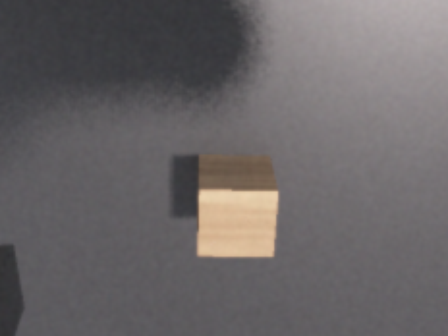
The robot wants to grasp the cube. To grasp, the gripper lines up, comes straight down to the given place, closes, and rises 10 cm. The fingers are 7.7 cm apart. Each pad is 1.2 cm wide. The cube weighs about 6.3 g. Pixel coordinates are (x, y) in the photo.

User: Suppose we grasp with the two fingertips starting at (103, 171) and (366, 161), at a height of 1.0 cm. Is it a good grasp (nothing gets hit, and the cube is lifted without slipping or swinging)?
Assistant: Yes
